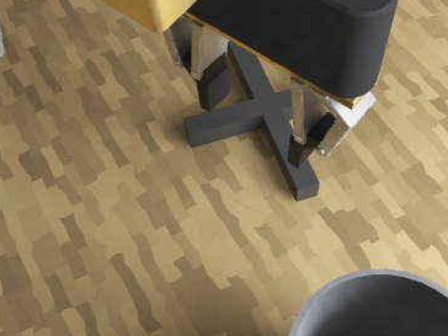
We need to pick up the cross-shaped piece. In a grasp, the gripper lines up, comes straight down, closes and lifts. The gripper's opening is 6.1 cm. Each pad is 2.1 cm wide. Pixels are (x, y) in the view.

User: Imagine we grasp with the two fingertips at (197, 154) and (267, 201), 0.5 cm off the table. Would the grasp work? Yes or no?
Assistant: No
